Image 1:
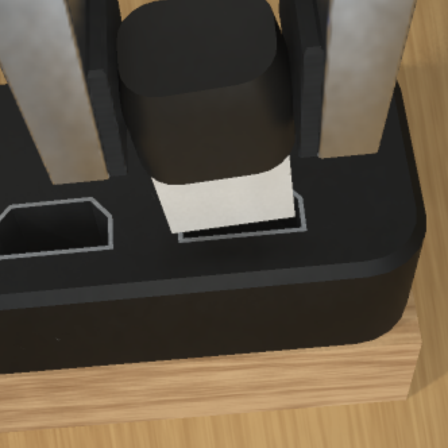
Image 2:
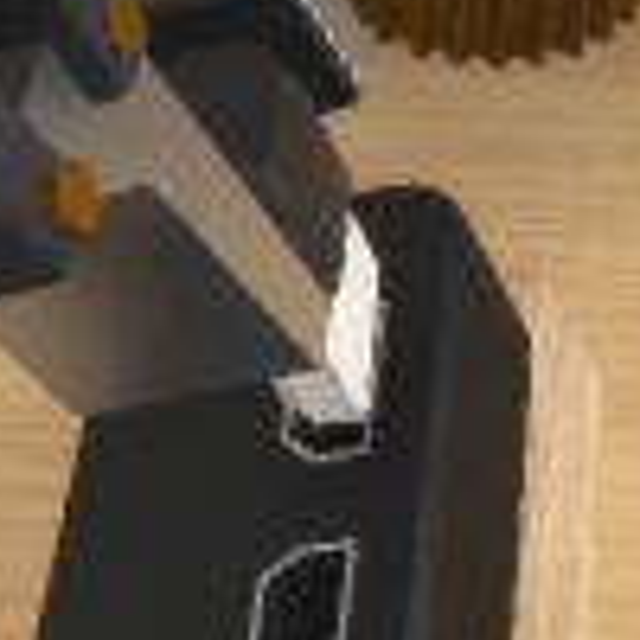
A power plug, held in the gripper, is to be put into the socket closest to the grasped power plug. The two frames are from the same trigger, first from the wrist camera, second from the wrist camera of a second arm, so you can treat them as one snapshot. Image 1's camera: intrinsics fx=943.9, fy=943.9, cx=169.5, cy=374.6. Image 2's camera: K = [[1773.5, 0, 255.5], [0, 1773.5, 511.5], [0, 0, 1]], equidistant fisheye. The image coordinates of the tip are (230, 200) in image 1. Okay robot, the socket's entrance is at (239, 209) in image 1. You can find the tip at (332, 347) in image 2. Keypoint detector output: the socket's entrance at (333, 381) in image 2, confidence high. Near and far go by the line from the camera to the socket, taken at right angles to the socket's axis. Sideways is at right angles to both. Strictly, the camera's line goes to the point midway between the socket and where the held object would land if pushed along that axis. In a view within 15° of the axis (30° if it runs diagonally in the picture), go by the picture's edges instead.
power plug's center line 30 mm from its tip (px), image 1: (201, 69)
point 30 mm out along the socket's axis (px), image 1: (232, 63)
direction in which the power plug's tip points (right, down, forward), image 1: [0.17, 0.31, 0.94]
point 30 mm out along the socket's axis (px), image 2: (197, 190)
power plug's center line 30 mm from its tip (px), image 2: (224, 158)
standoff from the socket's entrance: 7 mm
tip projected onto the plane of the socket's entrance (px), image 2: (360, 388)
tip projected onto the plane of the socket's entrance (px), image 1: (232, 228)
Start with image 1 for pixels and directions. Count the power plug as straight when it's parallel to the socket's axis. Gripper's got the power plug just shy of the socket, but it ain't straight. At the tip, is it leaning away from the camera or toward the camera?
Away
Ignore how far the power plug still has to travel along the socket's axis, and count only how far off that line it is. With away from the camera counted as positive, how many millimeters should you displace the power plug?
3 mm
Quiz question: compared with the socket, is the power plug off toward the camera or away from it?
Toward it
